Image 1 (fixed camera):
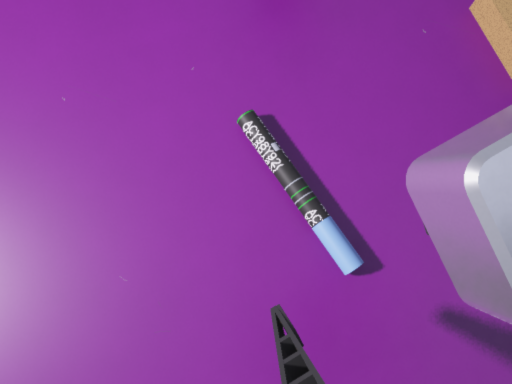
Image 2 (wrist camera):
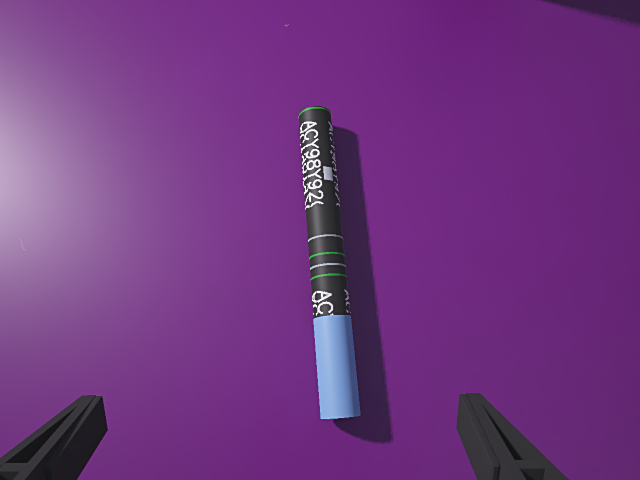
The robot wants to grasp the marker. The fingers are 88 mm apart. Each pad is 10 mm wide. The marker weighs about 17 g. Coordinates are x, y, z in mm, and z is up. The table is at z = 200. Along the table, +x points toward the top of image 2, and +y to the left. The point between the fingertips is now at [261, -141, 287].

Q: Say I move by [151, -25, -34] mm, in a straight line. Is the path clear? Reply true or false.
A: true

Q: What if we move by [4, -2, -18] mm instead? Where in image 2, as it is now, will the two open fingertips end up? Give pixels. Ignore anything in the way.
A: [140, 396] and [445, 394]

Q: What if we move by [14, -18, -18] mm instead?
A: [198, 358] and [496, 356]
